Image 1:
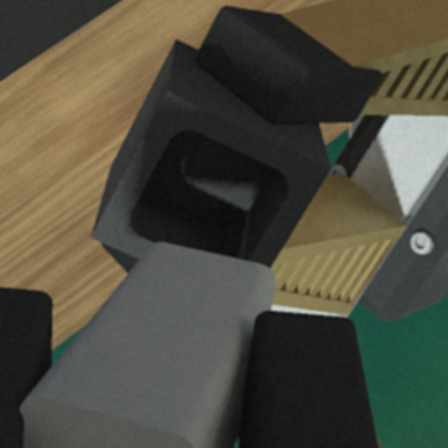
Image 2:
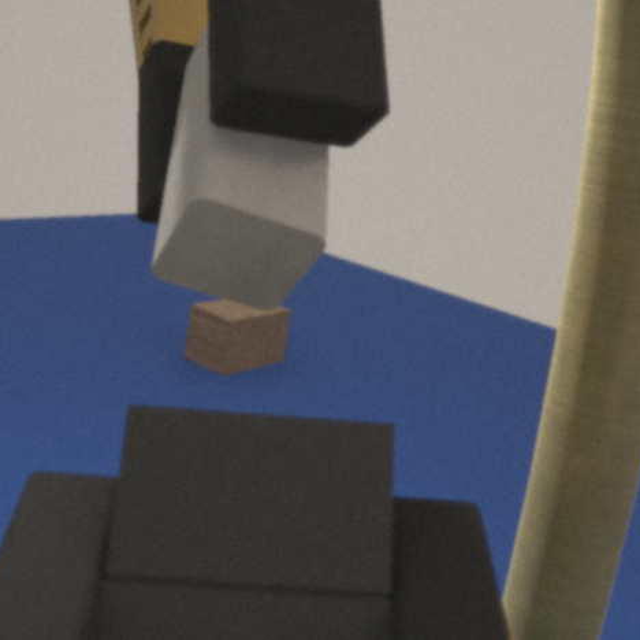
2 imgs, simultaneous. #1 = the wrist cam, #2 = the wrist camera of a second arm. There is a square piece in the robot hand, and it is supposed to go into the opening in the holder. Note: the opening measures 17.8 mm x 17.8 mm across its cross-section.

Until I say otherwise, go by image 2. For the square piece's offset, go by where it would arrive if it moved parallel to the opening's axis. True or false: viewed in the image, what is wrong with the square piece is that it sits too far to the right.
False
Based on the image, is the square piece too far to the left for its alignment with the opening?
Yes
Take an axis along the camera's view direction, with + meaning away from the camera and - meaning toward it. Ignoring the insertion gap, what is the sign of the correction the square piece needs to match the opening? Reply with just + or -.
+
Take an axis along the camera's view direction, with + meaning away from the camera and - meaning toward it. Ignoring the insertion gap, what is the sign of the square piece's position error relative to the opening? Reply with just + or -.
-
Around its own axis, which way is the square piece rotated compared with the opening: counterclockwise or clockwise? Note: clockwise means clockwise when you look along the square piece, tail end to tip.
Counterclockwise
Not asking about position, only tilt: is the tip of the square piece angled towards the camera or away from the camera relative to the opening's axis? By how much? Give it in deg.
Towards, 15°
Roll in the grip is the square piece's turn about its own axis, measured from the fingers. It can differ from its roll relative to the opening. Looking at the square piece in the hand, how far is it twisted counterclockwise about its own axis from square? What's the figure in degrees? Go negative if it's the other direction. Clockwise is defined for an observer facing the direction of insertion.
-1
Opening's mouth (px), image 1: (208, 204)
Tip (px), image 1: (204, 313)
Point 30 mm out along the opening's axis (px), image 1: (203, 335)
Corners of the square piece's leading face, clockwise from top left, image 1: (148, 239), (277, 267), (260, 387), (136, 355)
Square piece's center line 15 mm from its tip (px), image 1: (166, 379)
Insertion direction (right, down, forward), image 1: [0.04, -0.35, 0.94]
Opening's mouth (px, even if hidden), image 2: (259, 440)
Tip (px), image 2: (236, 258)
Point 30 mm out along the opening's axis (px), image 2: (280, 182)
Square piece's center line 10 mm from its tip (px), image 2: (243, 190)
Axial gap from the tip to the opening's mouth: 19.3 mm
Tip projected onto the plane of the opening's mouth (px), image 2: (220, 433)
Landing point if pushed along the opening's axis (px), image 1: (207, 233)
